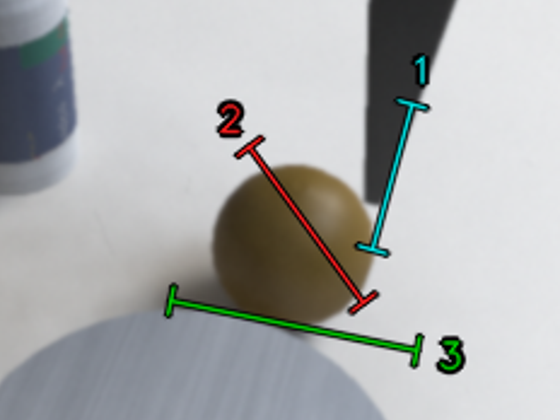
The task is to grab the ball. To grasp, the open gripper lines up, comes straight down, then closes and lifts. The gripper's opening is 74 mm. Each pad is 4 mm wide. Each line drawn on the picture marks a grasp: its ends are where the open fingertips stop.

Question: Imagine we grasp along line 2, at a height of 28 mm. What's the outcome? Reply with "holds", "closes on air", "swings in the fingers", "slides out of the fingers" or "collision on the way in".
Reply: holds
